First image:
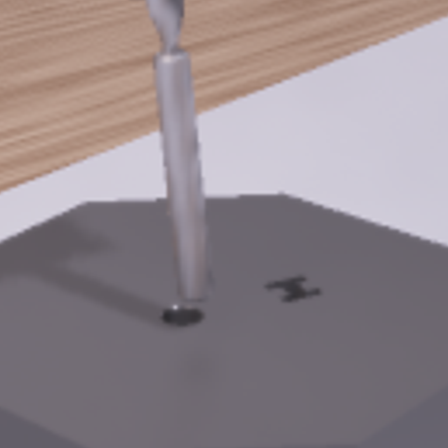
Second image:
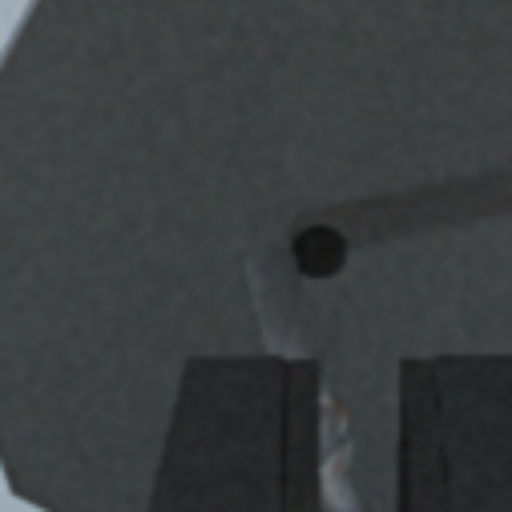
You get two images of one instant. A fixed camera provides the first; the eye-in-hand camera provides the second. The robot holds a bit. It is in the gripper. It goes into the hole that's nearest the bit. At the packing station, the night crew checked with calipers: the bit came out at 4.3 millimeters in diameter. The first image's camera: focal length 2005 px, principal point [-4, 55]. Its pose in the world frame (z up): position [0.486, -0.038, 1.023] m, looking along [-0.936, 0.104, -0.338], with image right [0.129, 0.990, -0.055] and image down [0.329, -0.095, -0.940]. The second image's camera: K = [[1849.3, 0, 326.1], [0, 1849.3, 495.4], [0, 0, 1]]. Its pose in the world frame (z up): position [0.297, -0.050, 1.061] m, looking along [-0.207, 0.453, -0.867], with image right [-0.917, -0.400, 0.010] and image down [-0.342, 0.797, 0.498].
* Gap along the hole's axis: 5 mm
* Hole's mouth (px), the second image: [319, 253]
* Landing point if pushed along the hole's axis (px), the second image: [271, 244]
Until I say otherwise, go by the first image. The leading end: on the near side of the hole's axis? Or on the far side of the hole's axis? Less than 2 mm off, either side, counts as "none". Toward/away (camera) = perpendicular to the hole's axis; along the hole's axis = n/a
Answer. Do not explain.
Near side
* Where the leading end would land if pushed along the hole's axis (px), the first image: [197, 330]
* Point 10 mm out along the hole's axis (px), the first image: [180, 240]
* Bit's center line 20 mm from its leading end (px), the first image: [179, 135]
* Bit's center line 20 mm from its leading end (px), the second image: [300, 365]
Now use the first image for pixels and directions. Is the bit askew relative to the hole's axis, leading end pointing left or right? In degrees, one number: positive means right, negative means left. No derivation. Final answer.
4
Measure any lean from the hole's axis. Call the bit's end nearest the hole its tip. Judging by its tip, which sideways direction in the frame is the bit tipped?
Right
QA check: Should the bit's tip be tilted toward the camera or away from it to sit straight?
The tip should be tilted 6° away from the camera.
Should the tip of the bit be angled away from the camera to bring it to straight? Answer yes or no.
yes
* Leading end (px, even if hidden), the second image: [270, 264]
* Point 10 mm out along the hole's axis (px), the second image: [320, 299]
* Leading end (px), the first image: [196, 296]
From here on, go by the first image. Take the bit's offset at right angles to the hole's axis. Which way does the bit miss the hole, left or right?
right
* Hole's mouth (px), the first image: [182, 315]
